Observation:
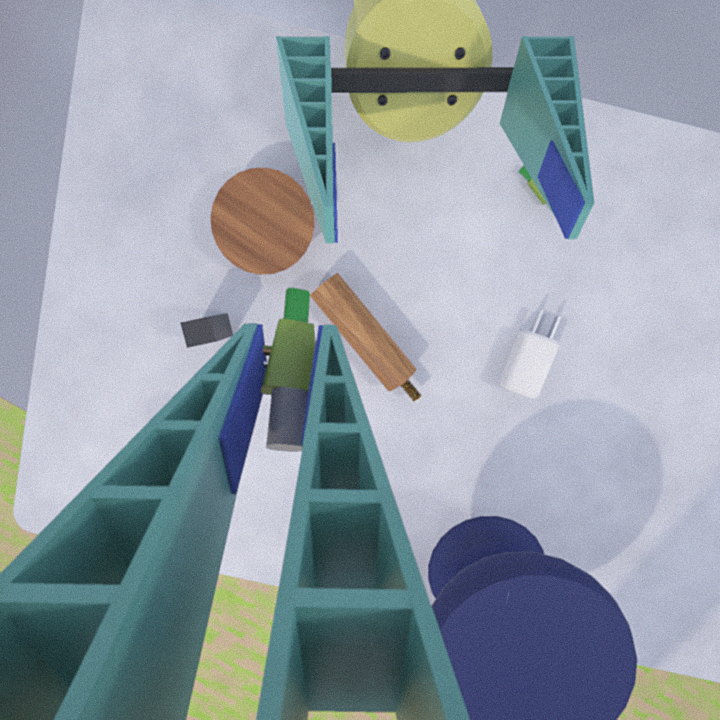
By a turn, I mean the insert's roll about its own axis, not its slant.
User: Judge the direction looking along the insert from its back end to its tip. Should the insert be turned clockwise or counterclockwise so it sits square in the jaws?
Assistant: Counterclockwise

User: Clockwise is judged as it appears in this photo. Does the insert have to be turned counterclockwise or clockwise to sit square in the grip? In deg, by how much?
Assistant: 18° counterclockwise

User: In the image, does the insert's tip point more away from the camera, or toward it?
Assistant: Away

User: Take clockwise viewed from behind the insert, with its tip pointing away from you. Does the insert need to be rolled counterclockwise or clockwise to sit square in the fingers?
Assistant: Counterclockwise
